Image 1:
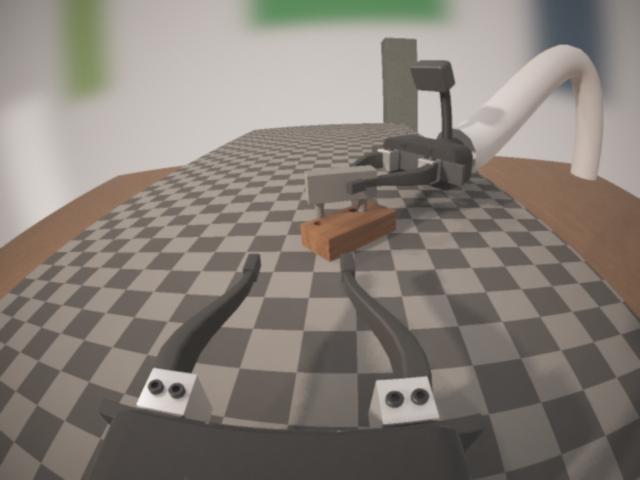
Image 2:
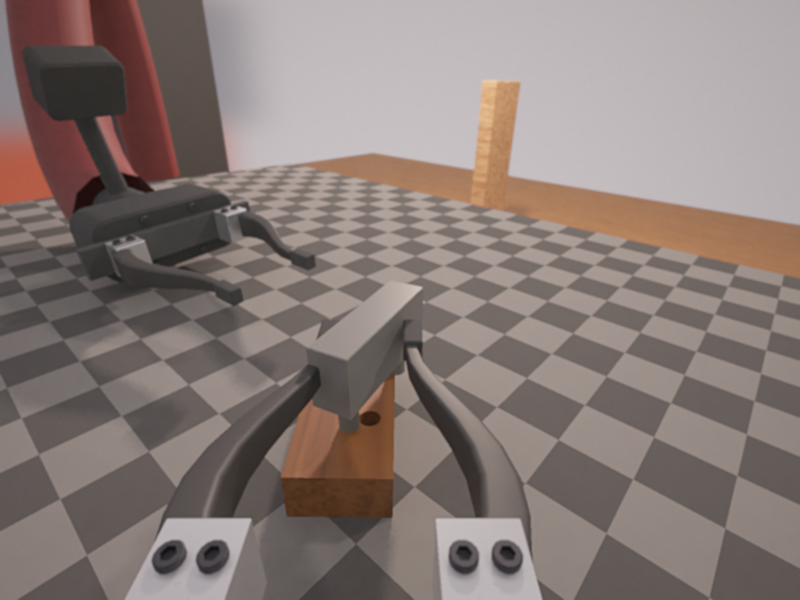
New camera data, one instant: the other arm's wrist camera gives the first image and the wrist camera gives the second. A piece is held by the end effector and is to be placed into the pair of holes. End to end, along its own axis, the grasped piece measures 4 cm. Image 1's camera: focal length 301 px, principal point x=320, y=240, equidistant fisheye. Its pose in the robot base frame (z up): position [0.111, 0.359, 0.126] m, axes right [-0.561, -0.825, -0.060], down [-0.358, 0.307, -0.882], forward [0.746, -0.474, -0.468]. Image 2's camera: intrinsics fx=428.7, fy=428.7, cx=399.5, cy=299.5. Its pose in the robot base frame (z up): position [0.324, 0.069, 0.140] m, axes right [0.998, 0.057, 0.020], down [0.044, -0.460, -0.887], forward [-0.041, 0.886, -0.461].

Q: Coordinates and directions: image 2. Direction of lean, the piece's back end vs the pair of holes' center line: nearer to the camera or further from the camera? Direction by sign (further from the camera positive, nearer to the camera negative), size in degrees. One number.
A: 0.0
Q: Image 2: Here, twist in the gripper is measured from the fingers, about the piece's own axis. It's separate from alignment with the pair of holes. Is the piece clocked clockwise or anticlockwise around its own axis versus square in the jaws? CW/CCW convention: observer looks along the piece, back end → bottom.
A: Clockwise
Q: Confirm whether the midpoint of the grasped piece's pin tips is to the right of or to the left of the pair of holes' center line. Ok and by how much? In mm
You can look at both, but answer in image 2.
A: Right, 0.9 mm
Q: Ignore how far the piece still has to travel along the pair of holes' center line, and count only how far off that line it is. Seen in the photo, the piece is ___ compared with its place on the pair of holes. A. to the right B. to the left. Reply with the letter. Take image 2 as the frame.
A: A
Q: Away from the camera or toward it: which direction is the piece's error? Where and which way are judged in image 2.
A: Toward the camera.
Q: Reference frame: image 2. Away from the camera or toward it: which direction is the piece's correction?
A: Away from the camera.
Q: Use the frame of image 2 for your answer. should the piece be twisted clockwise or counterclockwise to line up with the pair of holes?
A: counterclockwise
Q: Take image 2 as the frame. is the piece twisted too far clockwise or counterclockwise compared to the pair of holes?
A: clockwise
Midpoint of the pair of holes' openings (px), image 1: x=336, y=216
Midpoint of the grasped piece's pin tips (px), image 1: x=341, y=213
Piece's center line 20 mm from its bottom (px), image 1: x=341, y=192
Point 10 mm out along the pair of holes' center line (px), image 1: x=336, y=205
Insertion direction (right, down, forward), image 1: [0.06, 0.88, 0.47]
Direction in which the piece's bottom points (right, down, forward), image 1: [0.05, 0.88, 0.48]
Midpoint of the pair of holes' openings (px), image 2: x=372, y=386
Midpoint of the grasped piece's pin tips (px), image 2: x=374, y=396
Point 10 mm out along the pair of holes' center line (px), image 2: x=372, y=367
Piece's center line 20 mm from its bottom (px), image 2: x=373, y=357
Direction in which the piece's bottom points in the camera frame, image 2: [0.00, 0.89, 0.46]
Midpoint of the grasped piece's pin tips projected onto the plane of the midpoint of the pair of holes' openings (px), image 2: x=374, y=397
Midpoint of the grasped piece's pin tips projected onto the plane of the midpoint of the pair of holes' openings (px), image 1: x=341, y=213
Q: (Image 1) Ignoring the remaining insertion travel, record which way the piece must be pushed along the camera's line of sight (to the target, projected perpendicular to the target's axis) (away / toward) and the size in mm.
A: Toward, 5.5 mm
